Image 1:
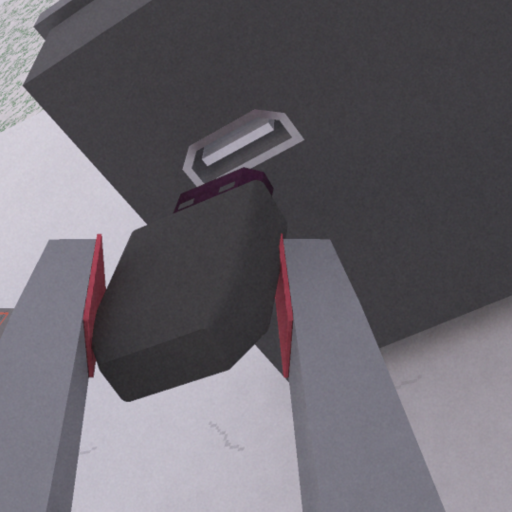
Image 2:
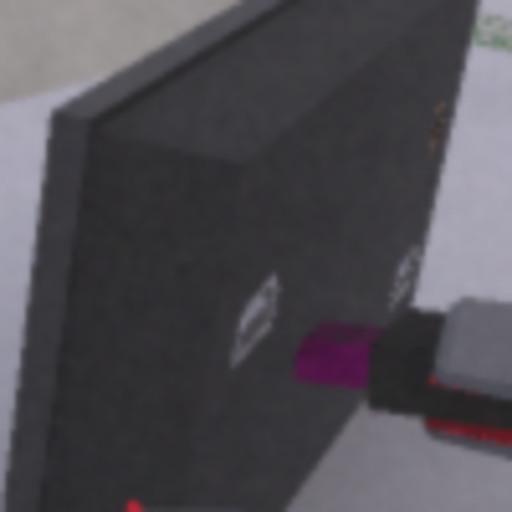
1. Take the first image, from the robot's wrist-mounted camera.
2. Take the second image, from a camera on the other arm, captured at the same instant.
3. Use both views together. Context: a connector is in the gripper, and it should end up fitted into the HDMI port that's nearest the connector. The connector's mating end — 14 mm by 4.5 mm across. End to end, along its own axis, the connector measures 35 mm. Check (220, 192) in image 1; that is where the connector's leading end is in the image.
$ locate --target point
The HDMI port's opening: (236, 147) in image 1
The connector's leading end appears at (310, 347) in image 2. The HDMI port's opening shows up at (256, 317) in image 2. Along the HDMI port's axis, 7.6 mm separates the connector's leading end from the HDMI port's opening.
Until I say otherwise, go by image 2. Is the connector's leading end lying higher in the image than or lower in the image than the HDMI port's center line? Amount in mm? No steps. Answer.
1.9 mm lower
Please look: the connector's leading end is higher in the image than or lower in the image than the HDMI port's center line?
lower
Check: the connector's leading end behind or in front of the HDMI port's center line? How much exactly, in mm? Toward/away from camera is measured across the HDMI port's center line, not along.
2.3 mm in front
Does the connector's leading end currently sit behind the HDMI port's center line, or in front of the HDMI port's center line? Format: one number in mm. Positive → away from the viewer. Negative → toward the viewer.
-2.3
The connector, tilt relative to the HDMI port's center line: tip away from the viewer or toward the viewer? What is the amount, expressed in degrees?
4 degrees away
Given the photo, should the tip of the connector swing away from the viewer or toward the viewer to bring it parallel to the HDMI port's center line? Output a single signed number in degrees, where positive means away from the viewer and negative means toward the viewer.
-4
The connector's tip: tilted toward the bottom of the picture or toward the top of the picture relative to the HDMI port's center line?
down
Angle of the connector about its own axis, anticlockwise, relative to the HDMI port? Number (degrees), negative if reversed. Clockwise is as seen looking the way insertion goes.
-5
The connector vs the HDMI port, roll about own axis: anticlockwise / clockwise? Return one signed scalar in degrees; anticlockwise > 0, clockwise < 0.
-5
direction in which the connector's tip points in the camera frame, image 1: [0.18, -0.54, 0.82]
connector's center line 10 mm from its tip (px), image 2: (395, 358)
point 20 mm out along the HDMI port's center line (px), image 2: (421, 357)
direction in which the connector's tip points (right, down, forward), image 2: [-0.89, -0.17, 0.42]
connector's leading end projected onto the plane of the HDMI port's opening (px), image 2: (248, 331)
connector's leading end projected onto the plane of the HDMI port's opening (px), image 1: (224, 161)
